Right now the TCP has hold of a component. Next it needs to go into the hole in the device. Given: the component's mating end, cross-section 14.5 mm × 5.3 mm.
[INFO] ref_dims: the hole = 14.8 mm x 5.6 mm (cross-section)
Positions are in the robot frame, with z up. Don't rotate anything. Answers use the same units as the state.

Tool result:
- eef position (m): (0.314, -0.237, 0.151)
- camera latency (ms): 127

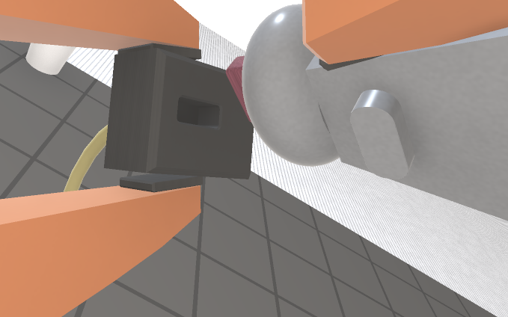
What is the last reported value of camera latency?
127 ms

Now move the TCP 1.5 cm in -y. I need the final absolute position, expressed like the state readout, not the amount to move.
(0.314, -0.252, 0.151)
